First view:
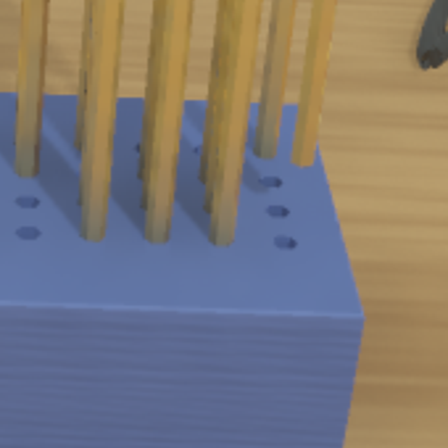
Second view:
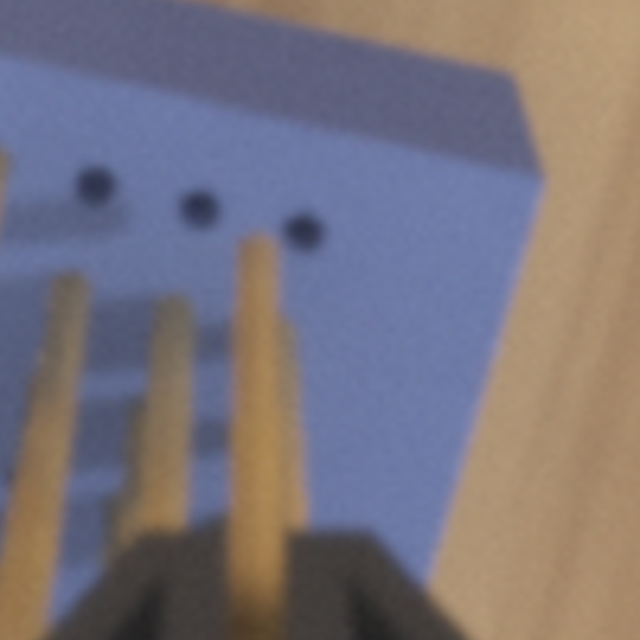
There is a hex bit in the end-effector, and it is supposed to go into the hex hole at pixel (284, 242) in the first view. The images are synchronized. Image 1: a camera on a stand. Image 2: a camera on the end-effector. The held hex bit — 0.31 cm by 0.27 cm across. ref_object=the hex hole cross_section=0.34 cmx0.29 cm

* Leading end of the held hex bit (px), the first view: (302, 162)
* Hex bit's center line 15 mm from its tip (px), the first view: (317, 52)
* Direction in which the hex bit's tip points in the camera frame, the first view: [-0.07, 0.84, 0.53]
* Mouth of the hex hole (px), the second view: (303, 233)
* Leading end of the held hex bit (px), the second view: (256, 251)
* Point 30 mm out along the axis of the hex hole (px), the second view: (313, 414)
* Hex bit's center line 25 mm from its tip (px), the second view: (256, 408)
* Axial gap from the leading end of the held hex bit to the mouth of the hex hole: 9.3 mm
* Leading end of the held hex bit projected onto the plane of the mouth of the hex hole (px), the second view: (256, 202)
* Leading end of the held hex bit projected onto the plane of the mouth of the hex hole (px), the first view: (292, 227)

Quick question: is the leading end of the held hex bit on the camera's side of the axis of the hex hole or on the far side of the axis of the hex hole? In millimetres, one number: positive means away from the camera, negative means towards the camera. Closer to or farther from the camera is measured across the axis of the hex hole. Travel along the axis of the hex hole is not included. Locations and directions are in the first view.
4.0

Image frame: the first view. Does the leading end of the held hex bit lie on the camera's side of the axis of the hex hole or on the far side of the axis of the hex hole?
Far side

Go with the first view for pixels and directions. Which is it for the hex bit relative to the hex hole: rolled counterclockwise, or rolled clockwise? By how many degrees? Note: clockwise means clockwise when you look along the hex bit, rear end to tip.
Can't tell exactly from this view: somewhere between 10 degrees clockwise and 24 degrees counterclockwise. A closer look or another angle would help.

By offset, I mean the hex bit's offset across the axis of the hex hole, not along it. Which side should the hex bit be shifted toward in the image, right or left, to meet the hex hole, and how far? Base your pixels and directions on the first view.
Left, 0.8 mm
